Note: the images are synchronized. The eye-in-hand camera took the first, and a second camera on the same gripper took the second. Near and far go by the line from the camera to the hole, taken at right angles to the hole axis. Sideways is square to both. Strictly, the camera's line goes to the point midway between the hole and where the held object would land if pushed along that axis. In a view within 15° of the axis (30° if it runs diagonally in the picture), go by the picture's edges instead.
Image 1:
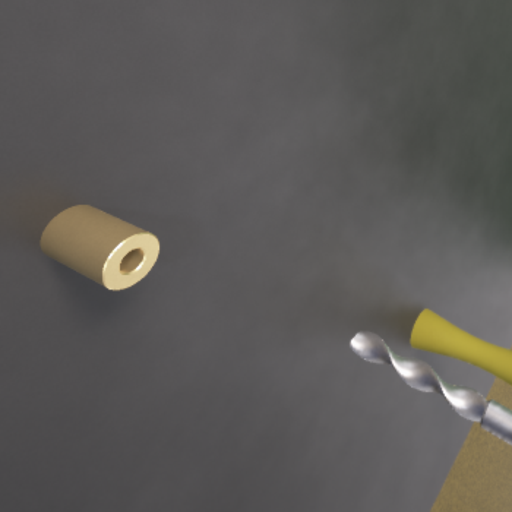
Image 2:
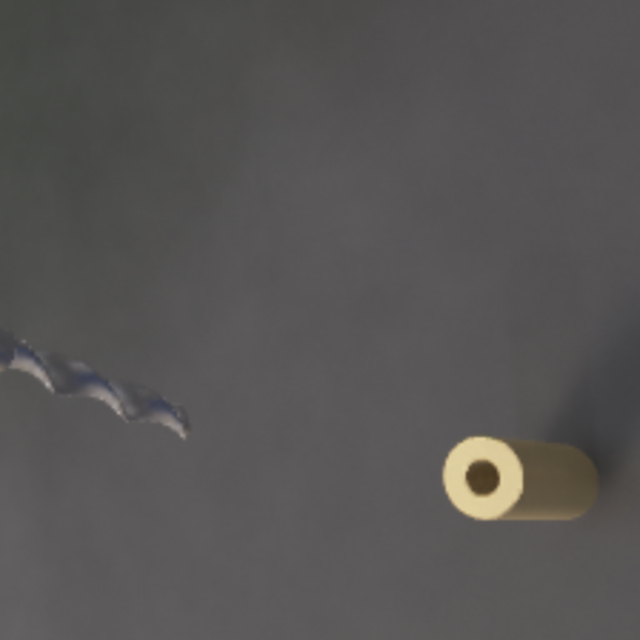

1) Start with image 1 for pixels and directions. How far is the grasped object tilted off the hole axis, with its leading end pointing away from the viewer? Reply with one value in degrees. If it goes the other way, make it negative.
-11

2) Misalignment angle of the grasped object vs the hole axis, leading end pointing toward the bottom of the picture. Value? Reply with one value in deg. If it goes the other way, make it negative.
-4

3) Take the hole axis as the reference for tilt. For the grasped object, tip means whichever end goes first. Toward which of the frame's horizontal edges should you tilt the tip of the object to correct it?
Toward the bottom edge

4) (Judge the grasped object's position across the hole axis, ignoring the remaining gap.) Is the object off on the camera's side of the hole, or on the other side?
the other side

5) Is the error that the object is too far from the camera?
Yes
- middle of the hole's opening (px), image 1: (133, 261)
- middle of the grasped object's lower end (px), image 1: (355, 338)
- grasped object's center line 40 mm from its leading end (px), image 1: (486, 413)
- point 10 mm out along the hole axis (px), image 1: (153, 271)
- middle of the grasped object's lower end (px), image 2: (181, 421)
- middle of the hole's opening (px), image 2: (481, 477)
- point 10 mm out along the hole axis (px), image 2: (454, 475)
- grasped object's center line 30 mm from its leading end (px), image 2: (52, 371)
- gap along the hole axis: 82.3 mm
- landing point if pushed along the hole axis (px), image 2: (457, 445)
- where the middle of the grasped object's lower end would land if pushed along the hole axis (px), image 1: (159, 247)

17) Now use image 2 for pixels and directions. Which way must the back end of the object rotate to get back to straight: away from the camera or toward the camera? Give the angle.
Away from the camera, 5°

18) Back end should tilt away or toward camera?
away

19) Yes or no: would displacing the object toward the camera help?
Yes

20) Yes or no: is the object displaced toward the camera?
No
